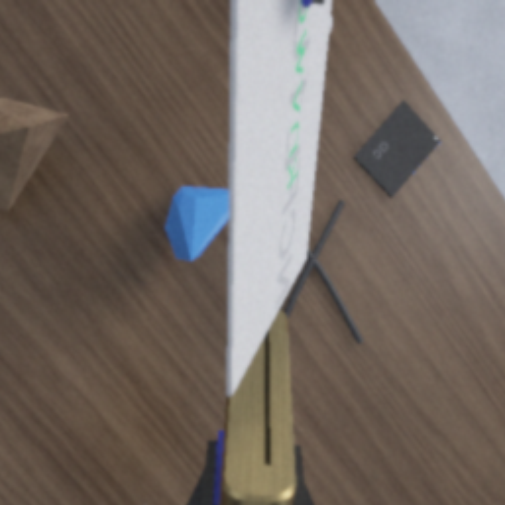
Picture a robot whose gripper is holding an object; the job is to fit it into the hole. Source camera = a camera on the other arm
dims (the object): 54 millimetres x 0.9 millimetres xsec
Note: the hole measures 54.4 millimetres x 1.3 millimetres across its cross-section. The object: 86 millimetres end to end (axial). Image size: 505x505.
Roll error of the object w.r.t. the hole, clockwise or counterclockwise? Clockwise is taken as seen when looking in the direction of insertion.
clockwise
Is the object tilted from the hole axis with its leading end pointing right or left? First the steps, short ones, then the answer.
Leading end at (271, 319)
50 mm back along its center line: (288, 47)
If it were straight, that would be at (299, 44)
The difference has a component of 10.6 px left
At about 6.31 px/mm, that's 10.6 / 6.31 = 1.7 mm
Its tail end leans asin(1.7 / 50) = 2° that way, so its leading end points right
Final answer: right
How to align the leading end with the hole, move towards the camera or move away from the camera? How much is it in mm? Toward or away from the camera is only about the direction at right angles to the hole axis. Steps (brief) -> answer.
Leading end at (271, 319), hole at (267, 378)
Gap along the axis ≈ 9.5 mm
Pushed straight in, it lands at (267, 357)
Its miss has a component of 20.7 px away from the camera
Scale that way ≈ 2.65 px/mm
Offset = 20.7 / 2.65 = 7.8 mm
Final answer: towards, 7.8 mm
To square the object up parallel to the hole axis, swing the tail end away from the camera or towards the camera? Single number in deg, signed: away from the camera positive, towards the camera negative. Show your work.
If it were straight, the object would be seen about 60° from end-on
It's seen about 57° from end-on
Its tail end leans 60 - 57 = 3° towards the camera, so its leading end points away from the camera
Final answer: +3
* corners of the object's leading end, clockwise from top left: (300, 261), (304, 262), (234, 392), (229, 391)
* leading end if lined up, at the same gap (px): (271, 339)
